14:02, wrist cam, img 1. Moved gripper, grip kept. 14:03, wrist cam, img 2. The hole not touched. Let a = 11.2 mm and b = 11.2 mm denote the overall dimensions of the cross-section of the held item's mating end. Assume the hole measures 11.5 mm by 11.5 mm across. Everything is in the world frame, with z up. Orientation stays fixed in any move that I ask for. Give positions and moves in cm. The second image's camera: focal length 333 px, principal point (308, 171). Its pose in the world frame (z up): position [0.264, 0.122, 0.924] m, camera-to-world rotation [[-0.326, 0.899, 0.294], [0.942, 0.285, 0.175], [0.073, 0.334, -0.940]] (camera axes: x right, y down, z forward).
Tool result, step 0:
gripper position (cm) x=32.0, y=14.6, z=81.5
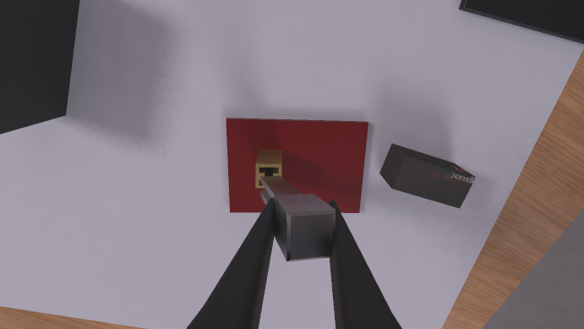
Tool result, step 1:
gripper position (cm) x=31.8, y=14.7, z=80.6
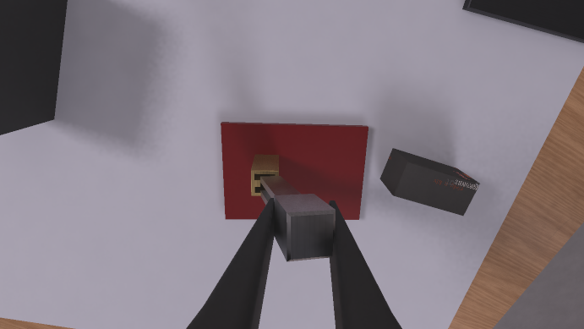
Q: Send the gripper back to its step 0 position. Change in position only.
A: x=0.2, y=-0.1, z=0.9
